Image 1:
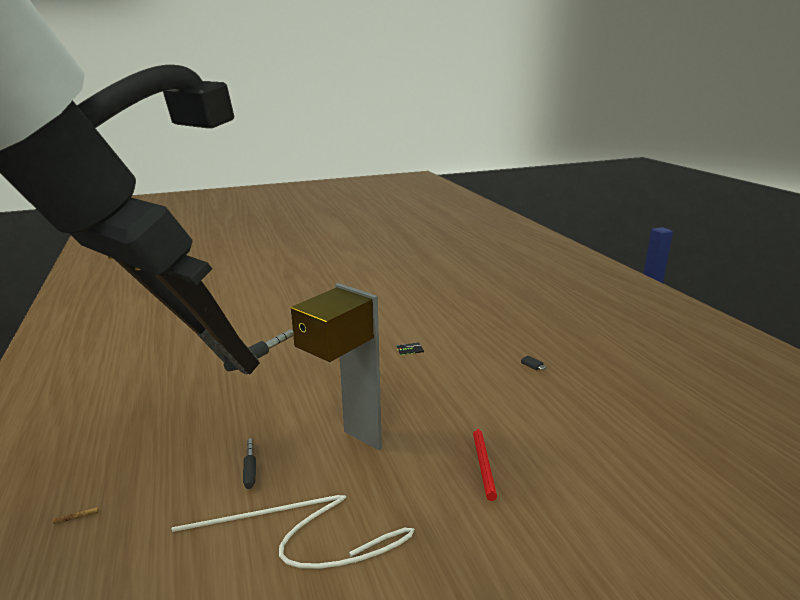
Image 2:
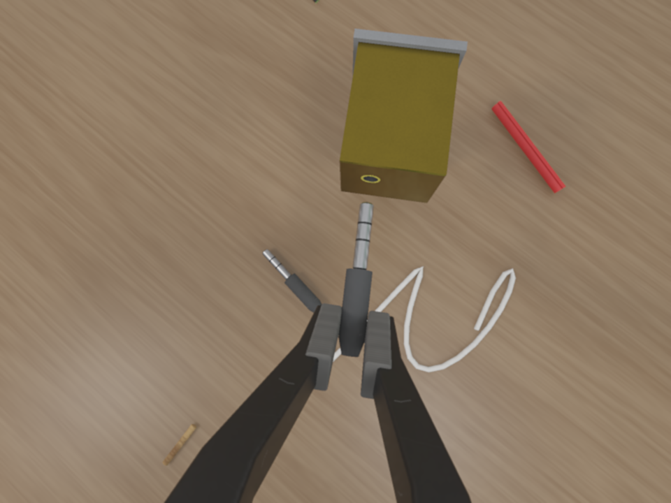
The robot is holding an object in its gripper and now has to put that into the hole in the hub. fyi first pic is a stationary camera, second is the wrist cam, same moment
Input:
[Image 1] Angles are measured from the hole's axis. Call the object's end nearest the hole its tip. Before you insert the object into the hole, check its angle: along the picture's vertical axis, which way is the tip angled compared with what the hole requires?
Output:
Up
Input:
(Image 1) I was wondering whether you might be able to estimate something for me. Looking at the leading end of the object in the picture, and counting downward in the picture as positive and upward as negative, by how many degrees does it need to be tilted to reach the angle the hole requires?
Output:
+2°
